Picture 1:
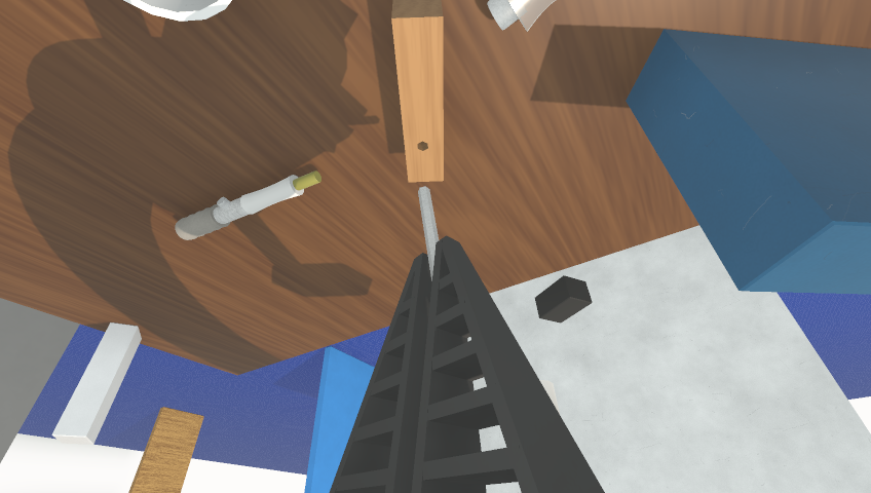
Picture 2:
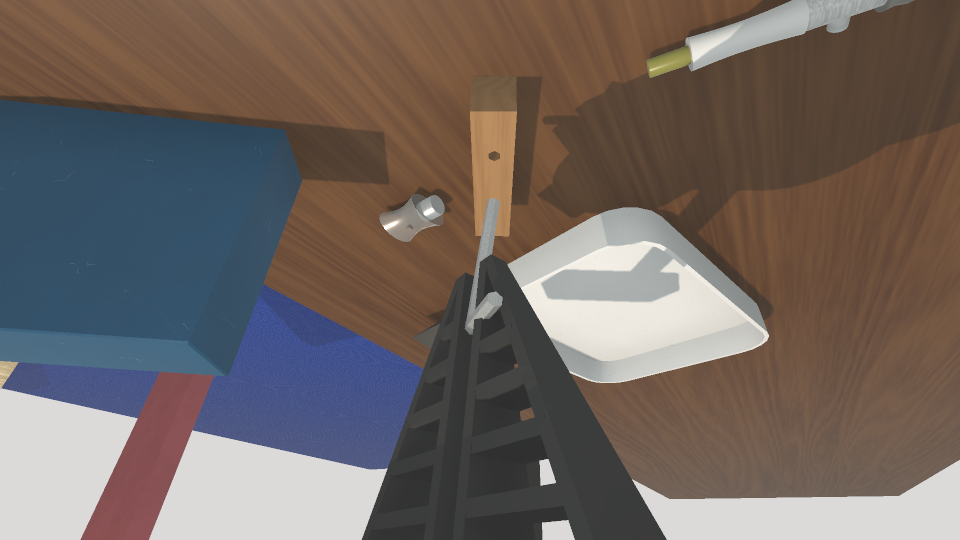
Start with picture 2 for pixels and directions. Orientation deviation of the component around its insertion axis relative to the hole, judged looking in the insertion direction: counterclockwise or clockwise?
clockwise
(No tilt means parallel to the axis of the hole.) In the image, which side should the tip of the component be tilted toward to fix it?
Left
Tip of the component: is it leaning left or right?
Right.
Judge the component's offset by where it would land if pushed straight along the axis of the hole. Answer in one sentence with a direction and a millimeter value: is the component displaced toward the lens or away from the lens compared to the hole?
It is displaced 1.2 mm toward the lens.
